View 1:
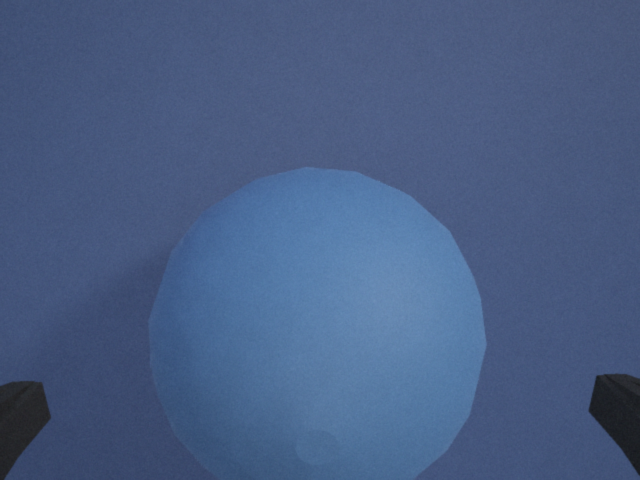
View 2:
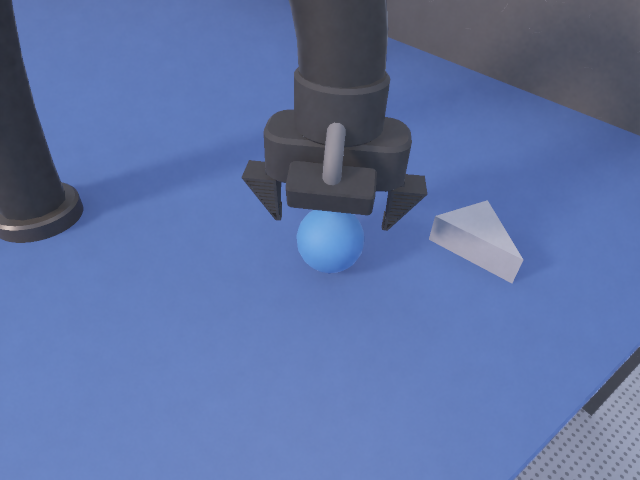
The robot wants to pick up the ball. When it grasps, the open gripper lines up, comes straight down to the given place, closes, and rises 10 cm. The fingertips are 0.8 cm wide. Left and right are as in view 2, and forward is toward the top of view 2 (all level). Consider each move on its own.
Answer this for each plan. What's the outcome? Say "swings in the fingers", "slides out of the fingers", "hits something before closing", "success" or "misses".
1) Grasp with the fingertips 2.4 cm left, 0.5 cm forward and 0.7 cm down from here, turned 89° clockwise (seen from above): slides out of the fingers
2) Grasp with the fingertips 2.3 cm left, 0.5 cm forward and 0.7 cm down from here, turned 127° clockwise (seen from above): slides out of the fingers
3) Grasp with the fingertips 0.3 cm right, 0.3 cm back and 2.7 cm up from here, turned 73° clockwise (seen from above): misses
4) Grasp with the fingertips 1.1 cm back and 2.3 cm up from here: misses
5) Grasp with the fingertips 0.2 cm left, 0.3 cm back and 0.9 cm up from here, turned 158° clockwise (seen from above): slides out of the fingers
